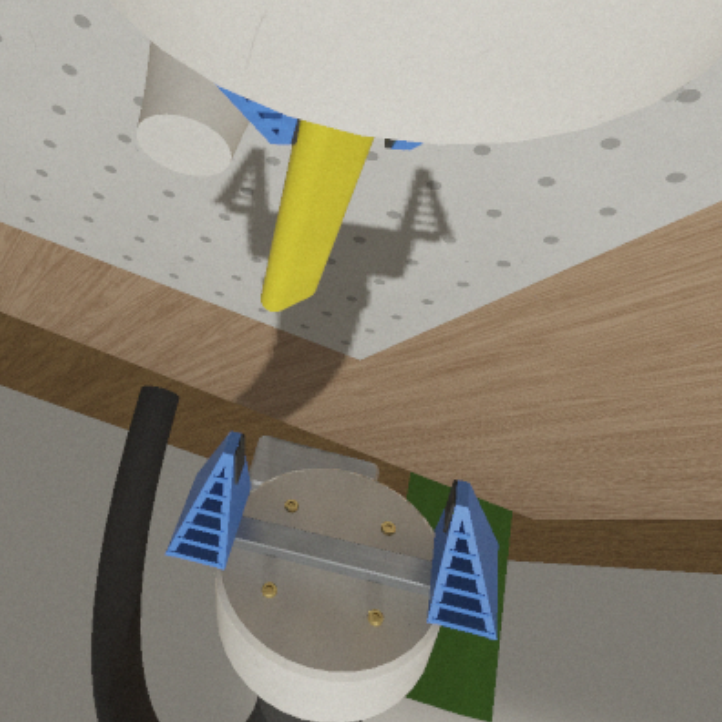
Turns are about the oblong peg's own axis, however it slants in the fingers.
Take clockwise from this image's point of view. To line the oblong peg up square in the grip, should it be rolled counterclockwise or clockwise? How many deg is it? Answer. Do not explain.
Clockwise, 30.2 degrees
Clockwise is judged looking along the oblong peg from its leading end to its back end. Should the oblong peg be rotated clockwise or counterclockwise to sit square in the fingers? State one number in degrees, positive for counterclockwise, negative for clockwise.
+30.2
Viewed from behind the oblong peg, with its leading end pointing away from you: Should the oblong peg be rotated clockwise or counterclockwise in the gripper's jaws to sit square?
Clockwise
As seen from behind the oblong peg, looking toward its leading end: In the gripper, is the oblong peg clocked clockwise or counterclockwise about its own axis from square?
Counterclockwise
